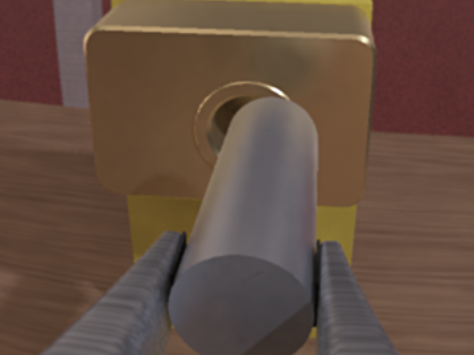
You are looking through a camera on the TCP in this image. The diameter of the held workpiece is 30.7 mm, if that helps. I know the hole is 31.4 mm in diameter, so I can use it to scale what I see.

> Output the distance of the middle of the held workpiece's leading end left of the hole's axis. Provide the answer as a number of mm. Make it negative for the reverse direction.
-9
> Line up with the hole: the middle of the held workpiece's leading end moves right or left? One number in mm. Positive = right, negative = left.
-9
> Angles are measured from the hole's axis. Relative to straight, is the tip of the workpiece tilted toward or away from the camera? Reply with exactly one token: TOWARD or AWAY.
AWAY
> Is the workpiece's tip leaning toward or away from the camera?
It's leaning away from the camera.
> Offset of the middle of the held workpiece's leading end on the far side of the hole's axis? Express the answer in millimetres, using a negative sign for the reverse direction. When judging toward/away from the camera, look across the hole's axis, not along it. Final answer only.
-17
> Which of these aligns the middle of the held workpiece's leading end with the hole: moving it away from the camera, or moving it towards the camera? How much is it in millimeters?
away, 17 mm
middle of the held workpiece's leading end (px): (272, 139)
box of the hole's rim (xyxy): [210, 97, 287, 167]
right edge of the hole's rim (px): (287, 140)
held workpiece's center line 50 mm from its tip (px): (259, 210)
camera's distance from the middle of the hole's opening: 26.2 cm
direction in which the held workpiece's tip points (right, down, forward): [0.06, -0.26, 0.96]
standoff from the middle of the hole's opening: 33 mm
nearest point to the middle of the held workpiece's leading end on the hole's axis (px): (238, 176)
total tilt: 5 degrees
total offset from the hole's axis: 19 mm
